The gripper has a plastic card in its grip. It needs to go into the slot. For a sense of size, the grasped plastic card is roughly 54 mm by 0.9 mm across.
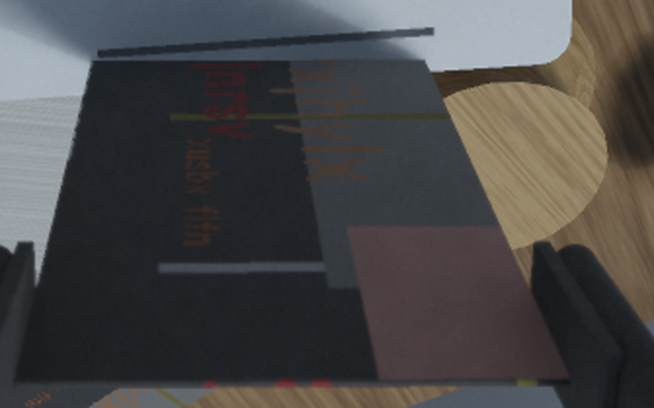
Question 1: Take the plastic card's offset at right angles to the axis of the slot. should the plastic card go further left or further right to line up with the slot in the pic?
further right
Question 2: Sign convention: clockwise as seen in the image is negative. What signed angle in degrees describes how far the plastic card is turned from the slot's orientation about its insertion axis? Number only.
-4
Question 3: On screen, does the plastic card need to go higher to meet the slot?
Yes
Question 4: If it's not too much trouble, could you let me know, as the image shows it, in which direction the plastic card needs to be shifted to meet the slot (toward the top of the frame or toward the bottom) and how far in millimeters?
Toward the top of the frame, 3.1 mm
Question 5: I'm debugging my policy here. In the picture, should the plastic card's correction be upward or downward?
Upward
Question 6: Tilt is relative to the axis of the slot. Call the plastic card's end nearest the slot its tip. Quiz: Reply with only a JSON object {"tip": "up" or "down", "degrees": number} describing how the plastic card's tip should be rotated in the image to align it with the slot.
{"tip": "down", "degrees": 6}
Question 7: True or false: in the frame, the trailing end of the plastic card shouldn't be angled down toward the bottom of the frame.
True
